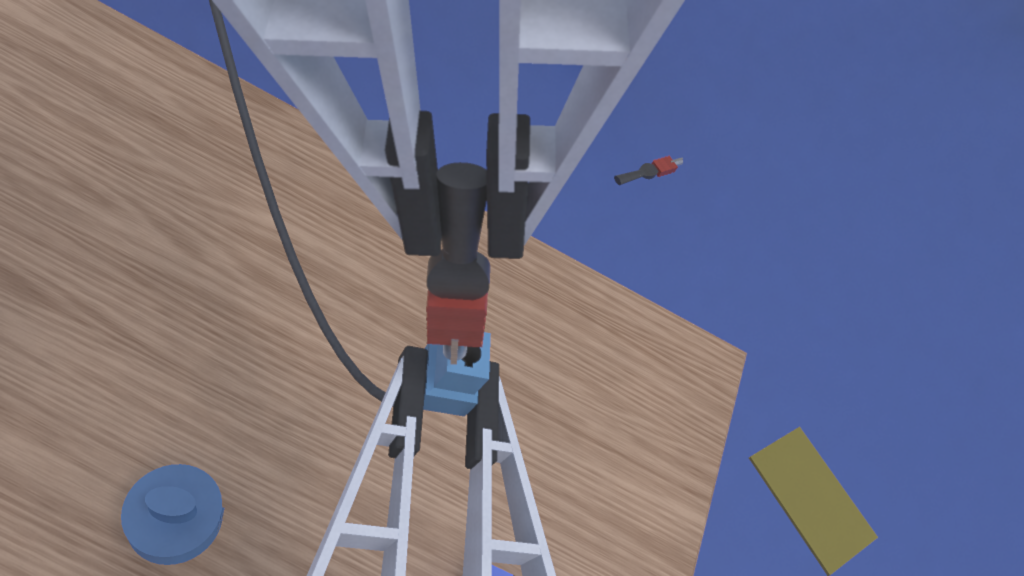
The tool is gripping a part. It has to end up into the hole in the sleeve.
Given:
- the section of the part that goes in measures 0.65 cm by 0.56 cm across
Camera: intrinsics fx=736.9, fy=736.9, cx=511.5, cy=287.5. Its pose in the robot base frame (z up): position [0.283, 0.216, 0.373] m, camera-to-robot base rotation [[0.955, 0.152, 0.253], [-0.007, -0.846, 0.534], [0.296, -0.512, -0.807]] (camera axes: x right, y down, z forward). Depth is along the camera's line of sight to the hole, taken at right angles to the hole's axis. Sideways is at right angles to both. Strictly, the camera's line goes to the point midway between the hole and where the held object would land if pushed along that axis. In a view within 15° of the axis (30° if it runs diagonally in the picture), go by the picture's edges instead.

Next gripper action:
Swing the part's back end 14° right and 10° farther from the camera, pivoting on its tip. Move the part 3 mm right and 7 mm farther from the camera. Then guide it straight in.

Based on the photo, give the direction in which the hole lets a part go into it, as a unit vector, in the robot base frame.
[-0.08, 0.03, -1.00]

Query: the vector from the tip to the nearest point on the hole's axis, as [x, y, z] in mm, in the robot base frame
[6.0, 4.0, -0.4]

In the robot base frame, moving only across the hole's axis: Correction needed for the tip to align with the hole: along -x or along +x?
+x

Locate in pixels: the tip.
(454, 350)

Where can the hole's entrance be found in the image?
(469, 351)

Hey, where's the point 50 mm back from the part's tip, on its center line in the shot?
(461, 229)

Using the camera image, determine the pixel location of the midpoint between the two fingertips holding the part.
(465, 238)

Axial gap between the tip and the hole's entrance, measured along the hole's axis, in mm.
7 mm

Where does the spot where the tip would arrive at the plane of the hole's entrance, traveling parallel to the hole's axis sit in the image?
(445, 362)

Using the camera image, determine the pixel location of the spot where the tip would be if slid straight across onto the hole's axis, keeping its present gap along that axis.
(479, 339)
